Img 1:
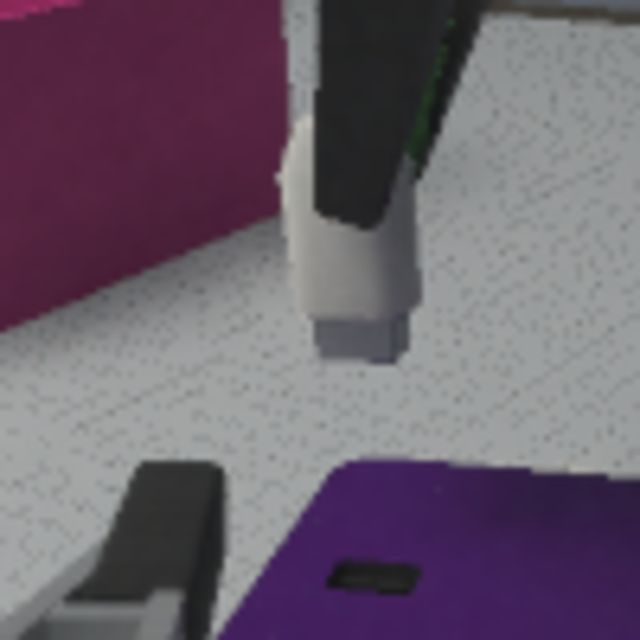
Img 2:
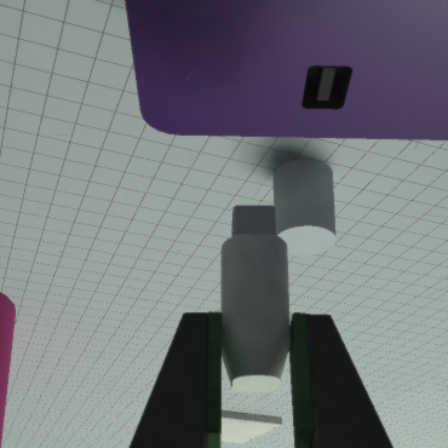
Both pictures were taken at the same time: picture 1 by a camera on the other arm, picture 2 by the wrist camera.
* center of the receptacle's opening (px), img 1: [374, 576]
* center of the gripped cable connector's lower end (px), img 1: [364, 352]
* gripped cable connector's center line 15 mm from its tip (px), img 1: [352, 237]
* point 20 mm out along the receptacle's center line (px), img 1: [366, 431]
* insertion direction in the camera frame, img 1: [0.04, 0.89, 0.46]
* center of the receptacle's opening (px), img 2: [326, 88]
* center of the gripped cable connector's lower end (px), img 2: [252, 219]
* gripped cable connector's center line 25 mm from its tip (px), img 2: [255, 358]
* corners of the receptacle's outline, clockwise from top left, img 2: [308, 65], [353, 66], [342, 109], [300, 108]
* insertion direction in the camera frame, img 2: [0.00, -0.94, 0.34]
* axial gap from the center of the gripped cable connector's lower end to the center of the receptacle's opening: 0.0247 m
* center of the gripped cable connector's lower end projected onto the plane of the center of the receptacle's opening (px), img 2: [251, 101]
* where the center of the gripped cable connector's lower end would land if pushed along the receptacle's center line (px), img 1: [373, 525]

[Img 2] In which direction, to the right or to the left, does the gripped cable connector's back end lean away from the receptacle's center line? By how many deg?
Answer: right, 0.5 degrees

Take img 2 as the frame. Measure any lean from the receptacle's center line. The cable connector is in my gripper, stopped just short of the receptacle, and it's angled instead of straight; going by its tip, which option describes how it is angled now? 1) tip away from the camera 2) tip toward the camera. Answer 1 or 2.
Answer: 2

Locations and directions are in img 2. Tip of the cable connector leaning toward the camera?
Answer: Yes

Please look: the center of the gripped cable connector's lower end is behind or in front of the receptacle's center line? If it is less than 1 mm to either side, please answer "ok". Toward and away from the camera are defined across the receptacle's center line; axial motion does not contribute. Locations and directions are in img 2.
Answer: behind

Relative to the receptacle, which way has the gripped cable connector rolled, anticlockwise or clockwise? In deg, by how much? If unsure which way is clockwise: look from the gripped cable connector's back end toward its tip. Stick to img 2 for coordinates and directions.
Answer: 0.0 degrees

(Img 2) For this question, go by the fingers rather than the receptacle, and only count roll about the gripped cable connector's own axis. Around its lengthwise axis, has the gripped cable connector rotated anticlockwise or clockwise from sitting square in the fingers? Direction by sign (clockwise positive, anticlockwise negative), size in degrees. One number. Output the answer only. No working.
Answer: 0.0

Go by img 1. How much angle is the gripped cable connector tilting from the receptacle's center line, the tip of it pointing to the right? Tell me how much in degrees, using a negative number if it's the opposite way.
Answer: 2.5
